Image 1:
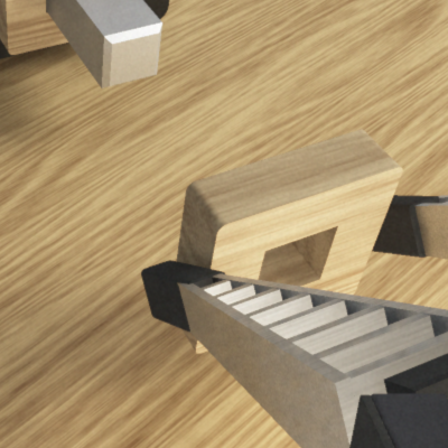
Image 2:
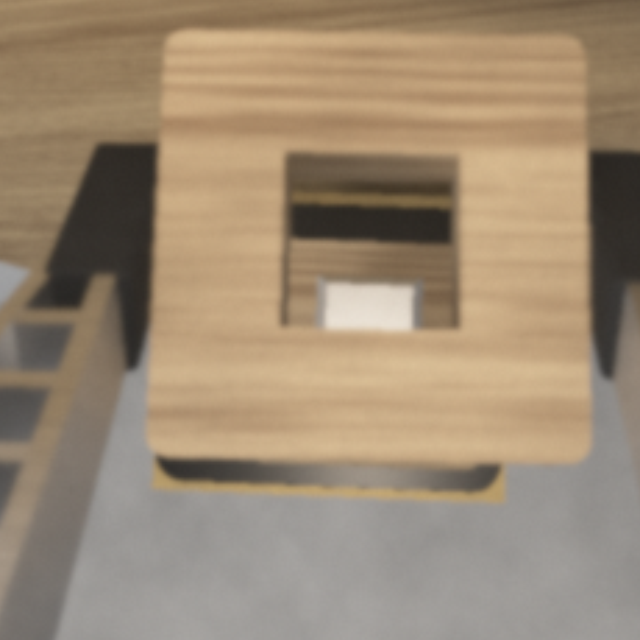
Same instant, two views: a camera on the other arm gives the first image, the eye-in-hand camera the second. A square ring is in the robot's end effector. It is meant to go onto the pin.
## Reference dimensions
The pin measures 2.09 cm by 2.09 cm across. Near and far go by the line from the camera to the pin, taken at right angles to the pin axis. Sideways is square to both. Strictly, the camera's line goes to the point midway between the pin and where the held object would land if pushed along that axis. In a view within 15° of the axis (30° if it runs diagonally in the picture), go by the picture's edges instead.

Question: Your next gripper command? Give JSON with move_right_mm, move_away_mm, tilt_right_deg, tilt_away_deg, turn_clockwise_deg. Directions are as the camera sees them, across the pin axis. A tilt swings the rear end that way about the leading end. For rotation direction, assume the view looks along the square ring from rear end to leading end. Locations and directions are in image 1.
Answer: {"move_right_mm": 0.2, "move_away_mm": 0.2, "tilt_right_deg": 0, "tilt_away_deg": 0, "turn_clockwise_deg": 1}
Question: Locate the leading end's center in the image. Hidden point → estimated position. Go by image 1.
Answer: (262, 225)
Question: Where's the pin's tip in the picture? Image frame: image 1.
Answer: (134, 59)
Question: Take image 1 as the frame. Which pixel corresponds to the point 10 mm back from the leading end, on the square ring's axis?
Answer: (282, 250)
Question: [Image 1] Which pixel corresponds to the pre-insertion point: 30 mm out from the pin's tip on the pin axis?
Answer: (176, 113)
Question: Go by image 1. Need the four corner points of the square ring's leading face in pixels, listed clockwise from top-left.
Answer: (186, 182), (367, 126), (322, 258), (168, 313)
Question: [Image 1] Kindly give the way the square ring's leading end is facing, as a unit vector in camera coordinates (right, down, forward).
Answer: [-0.39, -0.68, 0.61]
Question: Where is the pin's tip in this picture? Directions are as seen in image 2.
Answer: (368, 327)
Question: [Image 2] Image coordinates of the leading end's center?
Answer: (370, 260)
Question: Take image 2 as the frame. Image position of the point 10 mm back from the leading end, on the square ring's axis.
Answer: (371, 247)
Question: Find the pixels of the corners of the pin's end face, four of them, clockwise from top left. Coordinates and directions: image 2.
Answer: (327, 283), (412, 286), (410, 372), (323, 369)
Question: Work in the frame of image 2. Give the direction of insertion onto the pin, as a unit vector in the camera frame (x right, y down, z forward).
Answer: [0.01, 0.19, 0.98]
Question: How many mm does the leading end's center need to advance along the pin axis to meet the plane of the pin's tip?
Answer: 80.7 mm
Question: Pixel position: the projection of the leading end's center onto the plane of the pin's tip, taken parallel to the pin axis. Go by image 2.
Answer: (369, 328)
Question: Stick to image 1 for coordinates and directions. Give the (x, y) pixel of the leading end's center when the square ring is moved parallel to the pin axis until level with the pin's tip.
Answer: (133, 59)
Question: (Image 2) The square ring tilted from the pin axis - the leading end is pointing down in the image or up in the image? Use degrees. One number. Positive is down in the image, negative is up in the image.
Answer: 0
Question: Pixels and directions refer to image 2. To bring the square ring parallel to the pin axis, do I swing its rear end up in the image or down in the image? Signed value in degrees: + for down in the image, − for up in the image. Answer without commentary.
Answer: 0
